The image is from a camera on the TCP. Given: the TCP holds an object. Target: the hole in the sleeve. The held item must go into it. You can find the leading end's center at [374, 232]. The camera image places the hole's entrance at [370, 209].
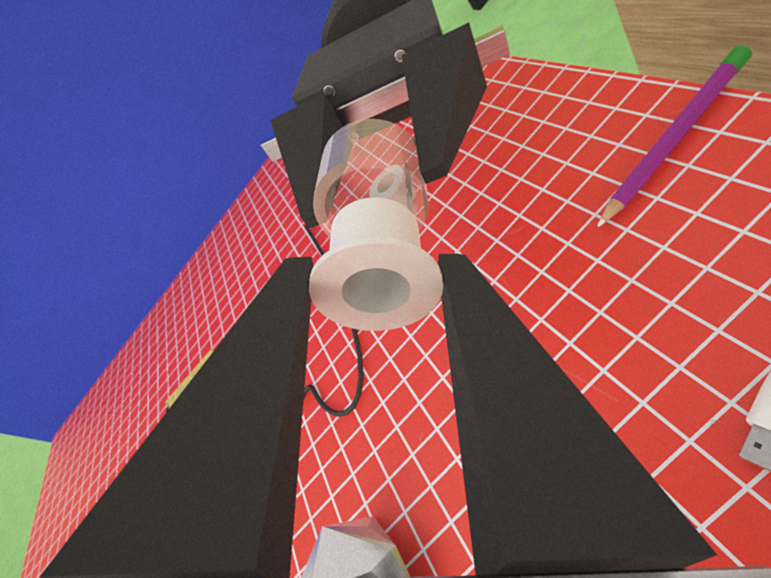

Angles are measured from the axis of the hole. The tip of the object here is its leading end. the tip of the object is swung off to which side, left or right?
left
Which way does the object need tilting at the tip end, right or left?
Right
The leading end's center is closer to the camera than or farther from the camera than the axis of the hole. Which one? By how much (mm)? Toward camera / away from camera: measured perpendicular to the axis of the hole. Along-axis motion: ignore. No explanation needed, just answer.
Closer, 1.7 mm
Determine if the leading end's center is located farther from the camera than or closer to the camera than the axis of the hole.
Closer
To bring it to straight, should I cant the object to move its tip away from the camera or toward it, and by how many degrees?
Tip away from the camera, 3°
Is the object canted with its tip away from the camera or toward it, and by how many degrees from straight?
Tip toward the camera, 3°
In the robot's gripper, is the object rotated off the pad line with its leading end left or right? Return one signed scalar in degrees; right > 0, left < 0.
0
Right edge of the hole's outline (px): [412, 211]
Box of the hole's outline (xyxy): [329, 172, 412, 241]
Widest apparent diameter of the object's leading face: 87 px
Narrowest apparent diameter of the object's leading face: 65 px
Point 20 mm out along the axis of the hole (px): [368, 251]
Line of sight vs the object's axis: 42 deg
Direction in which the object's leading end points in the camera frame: [-0.03, -0.75, 0.66]
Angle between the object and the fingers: 2 deg
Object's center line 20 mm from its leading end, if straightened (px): [373, 282]
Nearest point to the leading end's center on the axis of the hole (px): [369, 237]
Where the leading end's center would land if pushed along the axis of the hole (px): [375, 204]
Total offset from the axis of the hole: 2.3 mm
